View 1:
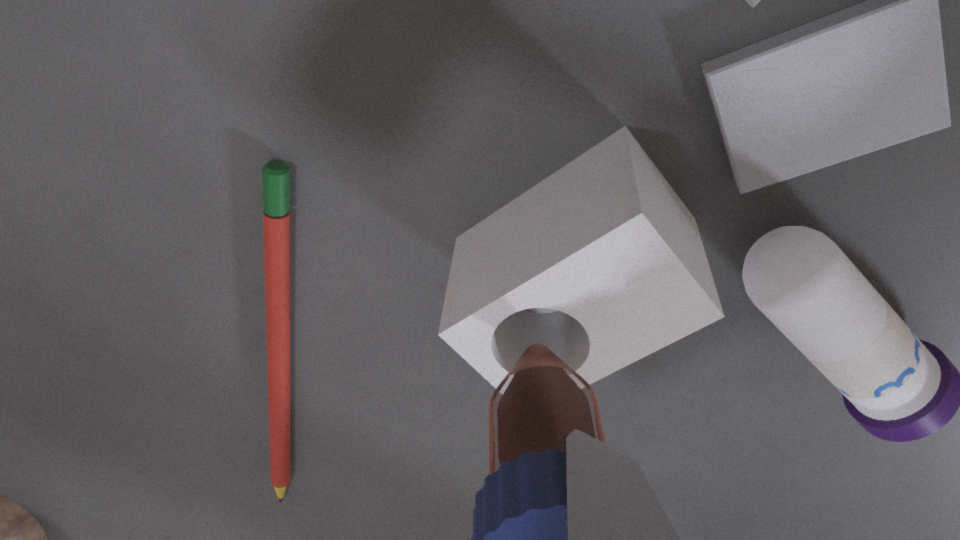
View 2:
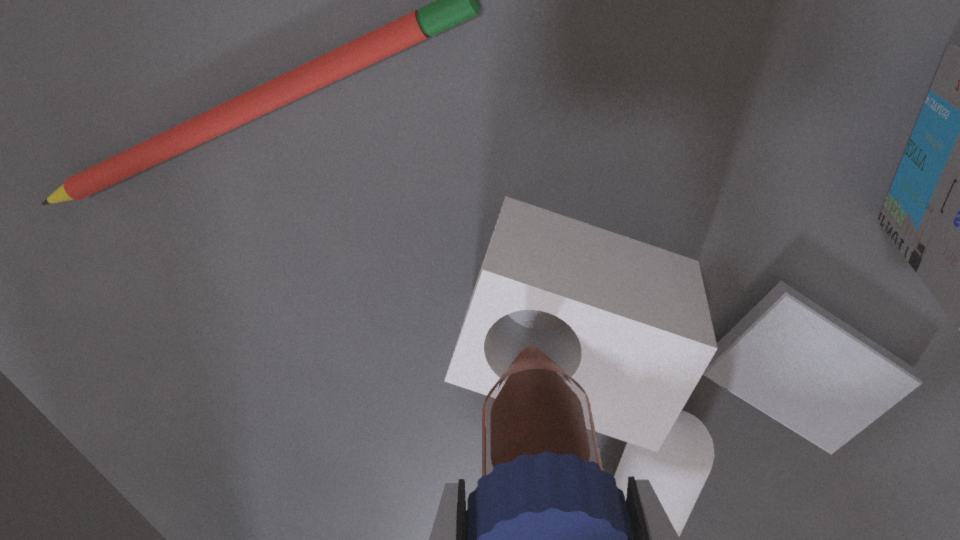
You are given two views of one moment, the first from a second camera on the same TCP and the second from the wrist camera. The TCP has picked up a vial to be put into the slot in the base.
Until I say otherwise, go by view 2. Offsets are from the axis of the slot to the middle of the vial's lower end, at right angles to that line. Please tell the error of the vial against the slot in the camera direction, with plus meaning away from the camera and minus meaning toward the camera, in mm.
-1 mm
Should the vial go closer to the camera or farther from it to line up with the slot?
Farther
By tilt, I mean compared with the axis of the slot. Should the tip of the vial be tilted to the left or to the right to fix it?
The tip should be tilted to the right.
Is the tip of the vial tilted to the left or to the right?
The tip is tilted to the left.
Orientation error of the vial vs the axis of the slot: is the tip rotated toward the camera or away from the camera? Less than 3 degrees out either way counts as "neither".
neither
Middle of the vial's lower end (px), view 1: (537,353)
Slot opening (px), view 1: (540,346)
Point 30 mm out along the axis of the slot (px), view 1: (538,444)
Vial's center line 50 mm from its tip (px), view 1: (554,520)
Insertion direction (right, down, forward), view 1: [0.07, -0.59, 0.81]
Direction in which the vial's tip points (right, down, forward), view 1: [0.00, -0.48, 0.88]
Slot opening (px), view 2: (532,351)
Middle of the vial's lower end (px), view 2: (531,356)
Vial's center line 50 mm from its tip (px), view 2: (546,523)
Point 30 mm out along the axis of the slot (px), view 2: (518,437)
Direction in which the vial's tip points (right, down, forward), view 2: [0.00, -0.48, 0.88]
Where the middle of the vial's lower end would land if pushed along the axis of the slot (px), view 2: (532,348)
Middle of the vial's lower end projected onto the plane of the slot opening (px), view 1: (537,344)
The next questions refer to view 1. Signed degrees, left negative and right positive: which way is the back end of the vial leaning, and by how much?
+4°
